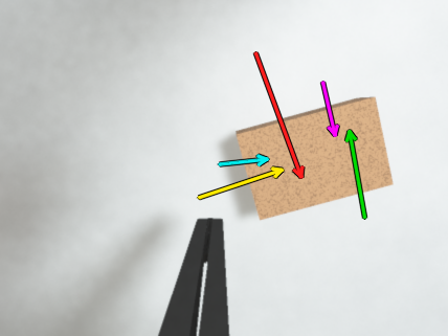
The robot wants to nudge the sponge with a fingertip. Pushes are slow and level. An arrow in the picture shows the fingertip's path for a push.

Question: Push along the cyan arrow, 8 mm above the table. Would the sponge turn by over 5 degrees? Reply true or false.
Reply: false
